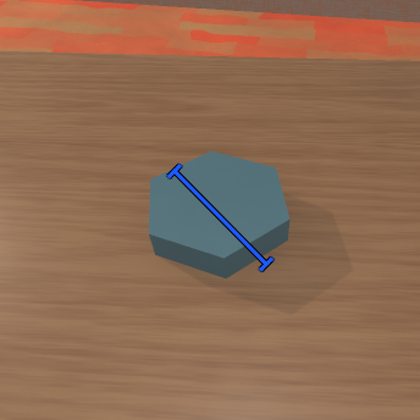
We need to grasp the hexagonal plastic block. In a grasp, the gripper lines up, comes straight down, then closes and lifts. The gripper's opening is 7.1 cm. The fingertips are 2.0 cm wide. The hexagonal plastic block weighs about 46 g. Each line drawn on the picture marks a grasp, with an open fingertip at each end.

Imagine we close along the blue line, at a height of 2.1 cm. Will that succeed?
No
